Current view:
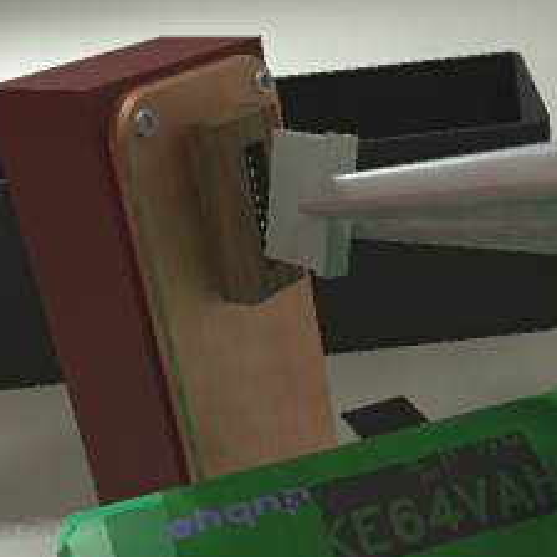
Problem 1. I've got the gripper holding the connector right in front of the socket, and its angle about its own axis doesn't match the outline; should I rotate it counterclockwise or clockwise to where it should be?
Rotate it 17.2° counterclockwise.

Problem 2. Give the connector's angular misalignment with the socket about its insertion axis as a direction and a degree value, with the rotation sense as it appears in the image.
clockwise 17.2 deg

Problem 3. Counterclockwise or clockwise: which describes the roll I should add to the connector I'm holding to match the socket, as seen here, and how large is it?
Counterclockwise, 17.2°.

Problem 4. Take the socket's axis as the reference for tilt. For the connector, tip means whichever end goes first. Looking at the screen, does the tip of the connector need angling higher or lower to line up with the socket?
Lower

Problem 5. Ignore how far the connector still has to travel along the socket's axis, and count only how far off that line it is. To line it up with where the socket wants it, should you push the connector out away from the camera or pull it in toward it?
Push out

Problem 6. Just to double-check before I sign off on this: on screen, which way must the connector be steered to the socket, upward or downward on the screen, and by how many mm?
Downward, 2 mm

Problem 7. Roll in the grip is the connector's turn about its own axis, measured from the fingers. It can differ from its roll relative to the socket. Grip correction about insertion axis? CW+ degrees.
+17.7°

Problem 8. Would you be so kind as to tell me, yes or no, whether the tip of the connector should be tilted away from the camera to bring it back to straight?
No

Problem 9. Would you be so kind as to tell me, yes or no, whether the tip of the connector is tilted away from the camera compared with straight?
Yes

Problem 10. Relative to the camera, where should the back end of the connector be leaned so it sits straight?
Away from the camera
